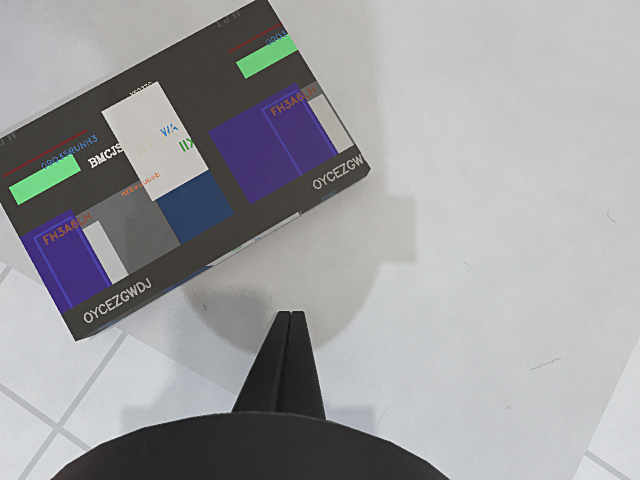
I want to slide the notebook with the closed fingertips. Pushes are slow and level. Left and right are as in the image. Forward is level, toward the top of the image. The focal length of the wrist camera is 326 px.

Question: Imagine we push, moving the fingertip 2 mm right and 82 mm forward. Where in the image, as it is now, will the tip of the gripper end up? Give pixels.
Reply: [296, 119]

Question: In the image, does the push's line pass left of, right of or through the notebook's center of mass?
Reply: Right of it

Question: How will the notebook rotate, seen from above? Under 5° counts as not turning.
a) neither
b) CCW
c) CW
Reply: b

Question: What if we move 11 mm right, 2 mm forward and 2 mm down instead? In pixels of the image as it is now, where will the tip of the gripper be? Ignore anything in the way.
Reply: [320, 313]

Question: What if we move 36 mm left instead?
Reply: [200, 320]
